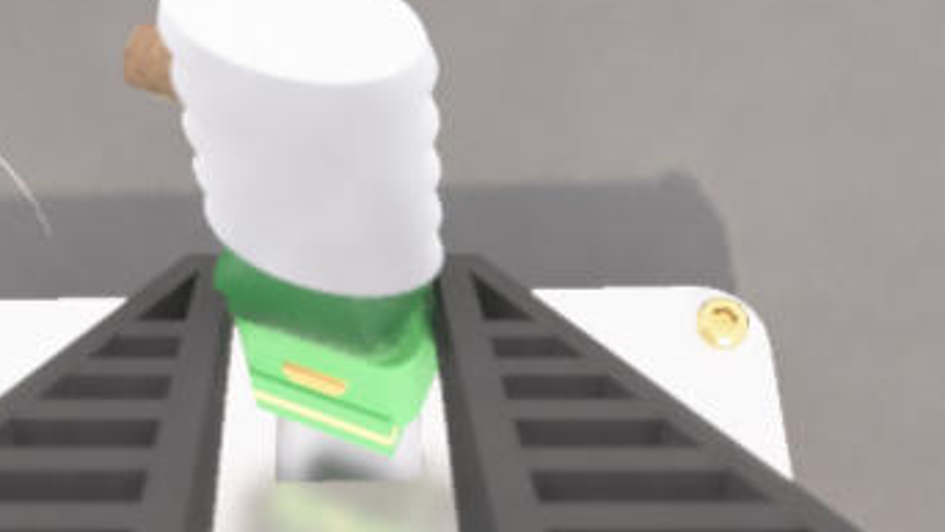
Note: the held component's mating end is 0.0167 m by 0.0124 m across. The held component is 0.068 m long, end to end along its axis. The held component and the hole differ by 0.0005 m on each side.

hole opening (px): (348, 428)
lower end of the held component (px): (345, 388)
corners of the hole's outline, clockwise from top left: (276, 378), (419, 376), (423, 480), (274, 482)
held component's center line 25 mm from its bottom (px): (329, 279)
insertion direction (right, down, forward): [0.05, 0.55, 0.83]
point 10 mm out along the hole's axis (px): (345, 395)
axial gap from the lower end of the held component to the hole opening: 11.9 mm
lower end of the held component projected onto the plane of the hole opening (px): (348, 428)

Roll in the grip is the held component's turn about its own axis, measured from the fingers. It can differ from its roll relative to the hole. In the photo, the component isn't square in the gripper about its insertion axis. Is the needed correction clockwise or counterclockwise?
Counterclockwise

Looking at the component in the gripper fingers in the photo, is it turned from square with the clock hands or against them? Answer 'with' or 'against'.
with

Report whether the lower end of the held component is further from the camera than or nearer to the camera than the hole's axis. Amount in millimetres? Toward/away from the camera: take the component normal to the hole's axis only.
0.0 mm

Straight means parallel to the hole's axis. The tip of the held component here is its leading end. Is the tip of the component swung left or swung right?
It's swung right.

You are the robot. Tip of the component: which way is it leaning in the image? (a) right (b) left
a

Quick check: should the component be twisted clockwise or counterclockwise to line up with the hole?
counterclockwise

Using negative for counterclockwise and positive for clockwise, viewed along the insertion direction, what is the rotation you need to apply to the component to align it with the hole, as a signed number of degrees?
-23°

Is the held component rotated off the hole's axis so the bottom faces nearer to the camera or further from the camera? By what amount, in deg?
3 deg nearer

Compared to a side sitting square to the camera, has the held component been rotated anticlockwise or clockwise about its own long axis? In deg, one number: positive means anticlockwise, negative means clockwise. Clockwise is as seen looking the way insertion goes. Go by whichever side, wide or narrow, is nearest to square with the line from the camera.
-30
